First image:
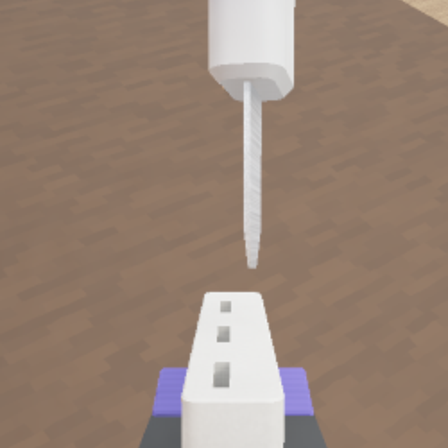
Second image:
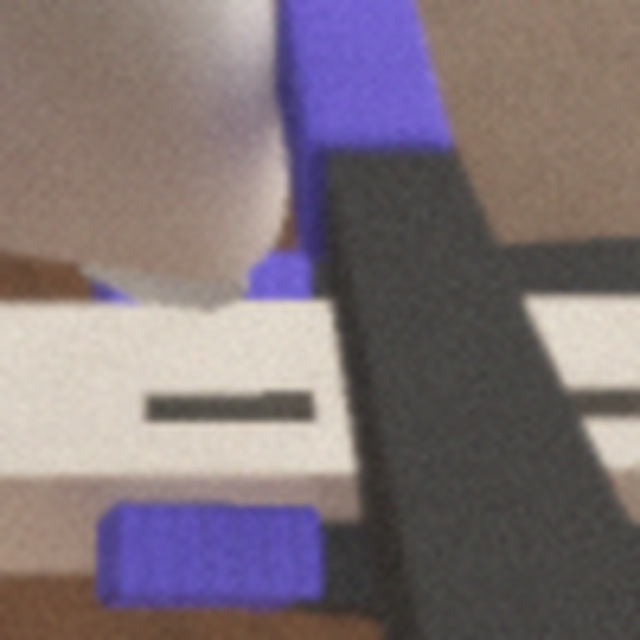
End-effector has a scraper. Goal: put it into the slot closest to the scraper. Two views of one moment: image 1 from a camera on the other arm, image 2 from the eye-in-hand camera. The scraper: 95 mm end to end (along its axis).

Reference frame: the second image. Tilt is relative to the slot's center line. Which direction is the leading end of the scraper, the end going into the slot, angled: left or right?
right
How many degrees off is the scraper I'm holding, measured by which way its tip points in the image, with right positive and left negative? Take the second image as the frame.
7.3°
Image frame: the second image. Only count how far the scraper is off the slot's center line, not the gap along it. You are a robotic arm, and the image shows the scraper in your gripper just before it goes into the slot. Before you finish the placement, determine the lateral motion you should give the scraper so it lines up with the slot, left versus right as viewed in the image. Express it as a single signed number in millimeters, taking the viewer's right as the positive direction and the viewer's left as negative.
+4.9 mm
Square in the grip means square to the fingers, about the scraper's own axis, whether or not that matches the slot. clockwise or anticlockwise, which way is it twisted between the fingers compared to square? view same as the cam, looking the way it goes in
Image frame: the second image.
clockwise
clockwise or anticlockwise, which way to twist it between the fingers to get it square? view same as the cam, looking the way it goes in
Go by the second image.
anticlockwise
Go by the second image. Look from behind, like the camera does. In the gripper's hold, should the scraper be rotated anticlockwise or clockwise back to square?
It should be rotated anticlockwise by 11.6 degrees.
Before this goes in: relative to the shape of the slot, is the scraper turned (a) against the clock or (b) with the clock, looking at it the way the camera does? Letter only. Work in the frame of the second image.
b
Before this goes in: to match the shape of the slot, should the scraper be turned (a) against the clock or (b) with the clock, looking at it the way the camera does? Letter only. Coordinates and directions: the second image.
a
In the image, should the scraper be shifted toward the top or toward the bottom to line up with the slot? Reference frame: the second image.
Toward the bottom
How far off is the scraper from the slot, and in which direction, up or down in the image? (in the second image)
5.5 mm up
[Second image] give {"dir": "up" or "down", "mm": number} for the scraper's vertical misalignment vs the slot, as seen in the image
{"dir": "up", "mm": 5.5}
